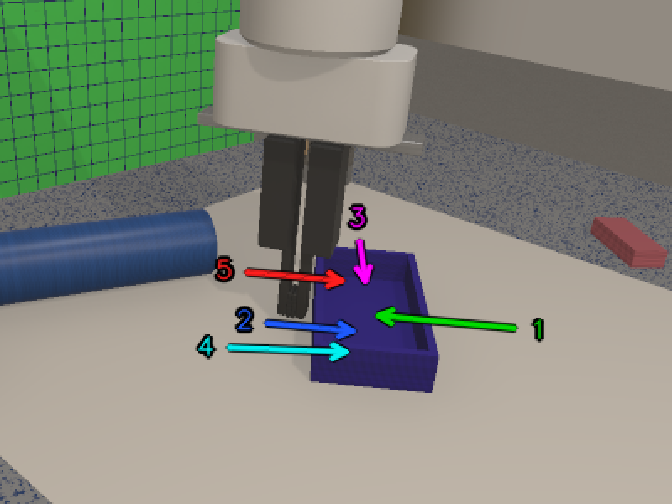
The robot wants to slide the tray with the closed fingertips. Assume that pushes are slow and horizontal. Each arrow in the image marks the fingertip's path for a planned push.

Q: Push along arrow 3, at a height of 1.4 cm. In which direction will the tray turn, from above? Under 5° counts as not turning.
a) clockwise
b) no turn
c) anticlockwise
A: b
